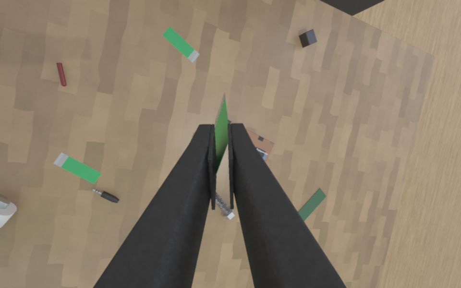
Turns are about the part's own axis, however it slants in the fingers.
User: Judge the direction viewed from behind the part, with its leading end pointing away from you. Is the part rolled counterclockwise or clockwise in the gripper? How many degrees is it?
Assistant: 20 degrees clockwise
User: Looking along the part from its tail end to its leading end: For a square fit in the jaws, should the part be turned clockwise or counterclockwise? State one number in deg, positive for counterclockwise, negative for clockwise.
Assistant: 20
